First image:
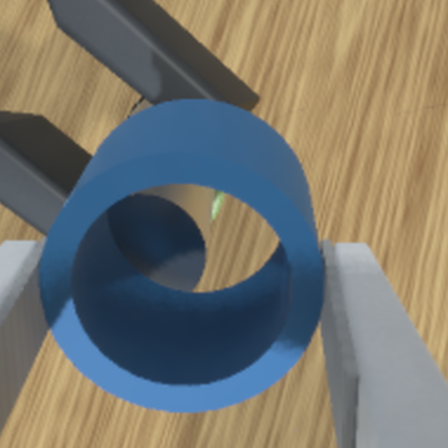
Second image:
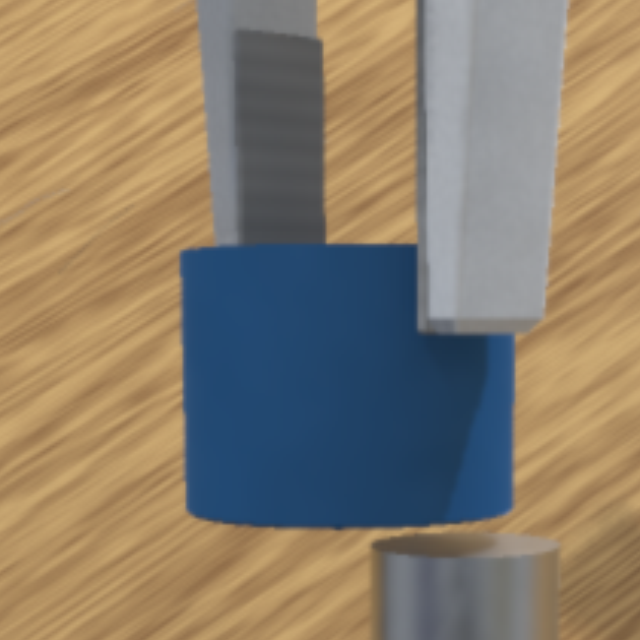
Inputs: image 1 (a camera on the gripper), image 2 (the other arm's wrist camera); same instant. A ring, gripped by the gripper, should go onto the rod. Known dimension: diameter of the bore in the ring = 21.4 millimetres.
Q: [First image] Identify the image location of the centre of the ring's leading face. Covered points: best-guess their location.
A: [196, 210]
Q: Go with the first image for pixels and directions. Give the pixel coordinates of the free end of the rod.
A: [142, 254]
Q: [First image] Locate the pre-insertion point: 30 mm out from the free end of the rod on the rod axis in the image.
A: [102, 383]
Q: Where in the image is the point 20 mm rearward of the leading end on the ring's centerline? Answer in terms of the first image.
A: [183, 282]
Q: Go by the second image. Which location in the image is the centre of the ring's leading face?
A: [351, 509]
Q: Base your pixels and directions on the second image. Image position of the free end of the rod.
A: [465, 544]
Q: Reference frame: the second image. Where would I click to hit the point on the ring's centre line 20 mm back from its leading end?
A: [348, 270]
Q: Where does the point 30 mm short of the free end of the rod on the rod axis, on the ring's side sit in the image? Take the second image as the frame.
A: [465, 178]
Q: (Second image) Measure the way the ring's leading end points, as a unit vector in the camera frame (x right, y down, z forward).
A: [0.00, 0.99, 0.12]
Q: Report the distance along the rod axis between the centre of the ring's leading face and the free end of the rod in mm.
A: 2.8 mm
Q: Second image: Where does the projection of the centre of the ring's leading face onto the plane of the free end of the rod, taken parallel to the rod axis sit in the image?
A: [351, 541]
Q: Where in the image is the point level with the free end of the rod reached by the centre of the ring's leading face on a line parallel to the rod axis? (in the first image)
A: [197, 202]
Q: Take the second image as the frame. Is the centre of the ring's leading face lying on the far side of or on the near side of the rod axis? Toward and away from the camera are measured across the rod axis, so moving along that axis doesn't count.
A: Far side
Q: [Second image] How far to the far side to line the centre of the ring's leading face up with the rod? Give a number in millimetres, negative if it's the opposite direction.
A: -1.9
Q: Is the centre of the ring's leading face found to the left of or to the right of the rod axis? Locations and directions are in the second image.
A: Left
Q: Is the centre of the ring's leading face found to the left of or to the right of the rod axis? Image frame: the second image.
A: Left
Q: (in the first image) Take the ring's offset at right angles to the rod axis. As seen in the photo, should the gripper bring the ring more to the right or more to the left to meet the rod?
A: It should bring it more to the left.
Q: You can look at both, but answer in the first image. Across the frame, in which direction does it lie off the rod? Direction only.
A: right
